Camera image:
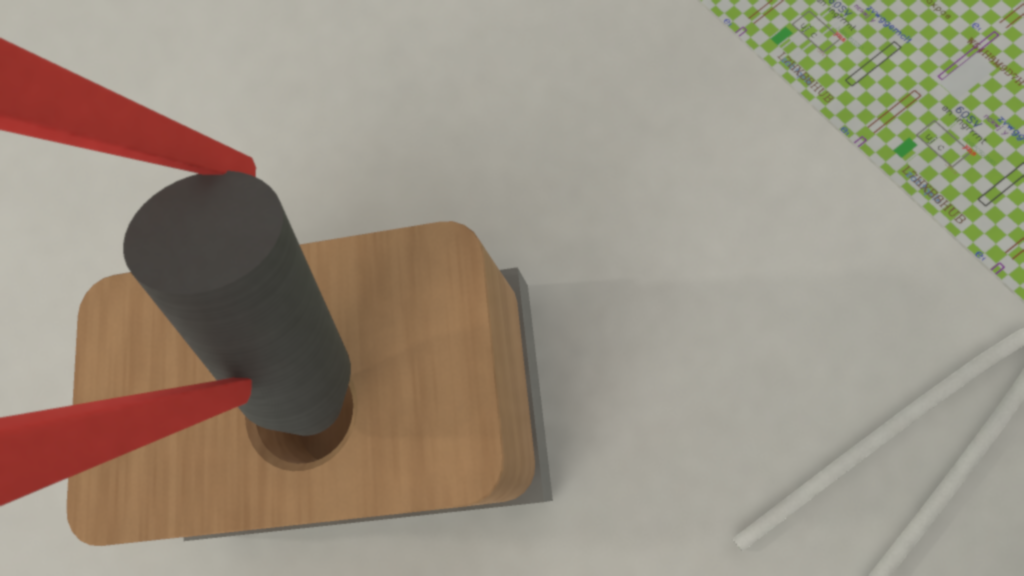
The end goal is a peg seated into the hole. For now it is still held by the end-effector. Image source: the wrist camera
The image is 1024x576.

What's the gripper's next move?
Swing the peg's tail end 20° down in the image and 3° farther from the camera, pivoting on its leading end. Move the peg 2 mm down in the image and 6 mm farther from the camera. Then push it straight in.
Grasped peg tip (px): [311, 406]
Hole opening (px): [300, 409]
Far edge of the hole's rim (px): [254, 399]
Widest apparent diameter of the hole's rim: 108 px
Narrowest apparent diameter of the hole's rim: 95 px
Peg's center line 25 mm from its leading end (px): [283, 360]
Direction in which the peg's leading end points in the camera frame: [0.03, 0.56, 0.83]
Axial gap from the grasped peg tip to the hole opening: 6 mm
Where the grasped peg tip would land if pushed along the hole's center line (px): [321, 408]
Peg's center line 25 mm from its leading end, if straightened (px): [264, 395]
